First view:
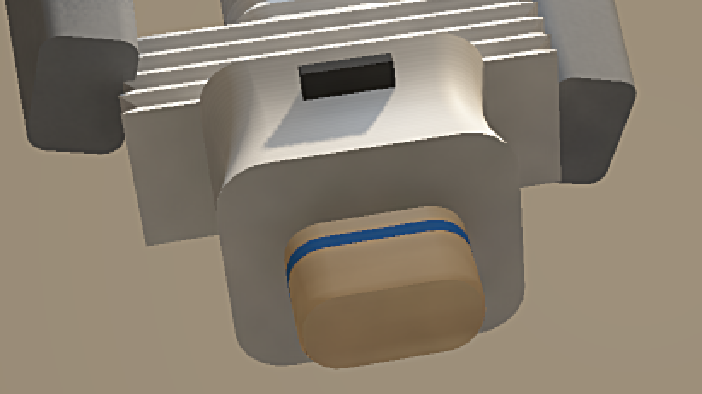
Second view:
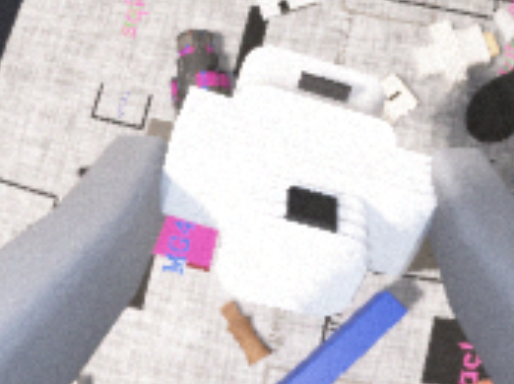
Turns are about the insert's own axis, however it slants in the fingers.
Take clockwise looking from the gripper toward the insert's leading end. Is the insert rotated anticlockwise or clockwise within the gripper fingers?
Clockwise

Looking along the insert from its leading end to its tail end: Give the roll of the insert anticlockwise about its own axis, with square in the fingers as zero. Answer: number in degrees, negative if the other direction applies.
16

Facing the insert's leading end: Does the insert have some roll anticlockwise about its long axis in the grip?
Yes

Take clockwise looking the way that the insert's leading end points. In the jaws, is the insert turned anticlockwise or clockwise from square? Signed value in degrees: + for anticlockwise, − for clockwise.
-16
